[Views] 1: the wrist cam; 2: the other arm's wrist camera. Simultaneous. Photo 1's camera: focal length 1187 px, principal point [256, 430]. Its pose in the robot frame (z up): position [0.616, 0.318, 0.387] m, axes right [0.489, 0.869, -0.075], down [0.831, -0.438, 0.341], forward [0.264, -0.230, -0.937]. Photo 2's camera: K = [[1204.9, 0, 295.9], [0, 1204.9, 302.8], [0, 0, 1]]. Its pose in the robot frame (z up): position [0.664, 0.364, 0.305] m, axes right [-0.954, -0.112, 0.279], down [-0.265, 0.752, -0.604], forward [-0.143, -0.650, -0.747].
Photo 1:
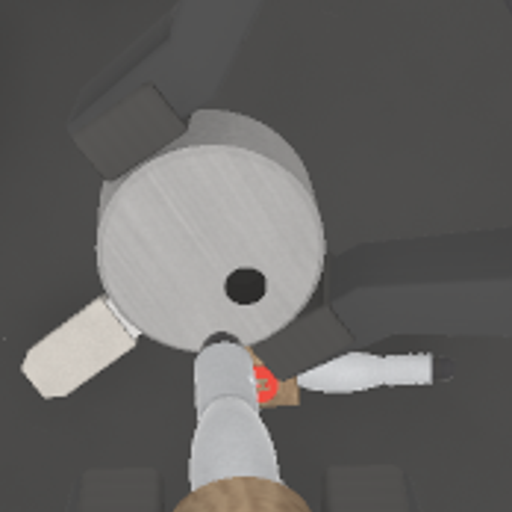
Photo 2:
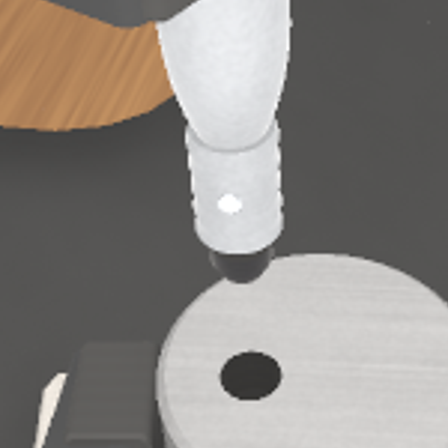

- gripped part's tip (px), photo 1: [221, 344]
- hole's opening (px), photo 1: [245, 286]
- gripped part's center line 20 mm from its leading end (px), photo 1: [228, 416]
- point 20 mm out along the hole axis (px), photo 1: [254, 350]
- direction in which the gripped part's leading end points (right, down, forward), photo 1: [-0.08, -0.57, 0.82]
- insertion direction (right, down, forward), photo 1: [-0.08, -0.58, 0.81]
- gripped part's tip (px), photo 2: [242, 267]
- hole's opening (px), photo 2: [250, 375]
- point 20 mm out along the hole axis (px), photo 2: [240, 253]
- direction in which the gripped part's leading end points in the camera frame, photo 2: [0.02, 0.65, 0.76]
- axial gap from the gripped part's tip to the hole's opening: 11.4 mm
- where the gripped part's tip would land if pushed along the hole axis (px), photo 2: [248, 334]
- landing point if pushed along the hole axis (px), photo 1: [217, 308]
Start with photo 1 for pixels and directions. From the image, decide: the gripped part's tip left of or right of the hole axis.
left
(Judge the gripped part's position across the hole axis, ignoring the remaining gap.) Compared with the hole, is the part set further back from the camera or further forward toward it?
Further back
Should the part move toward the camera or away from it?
toward
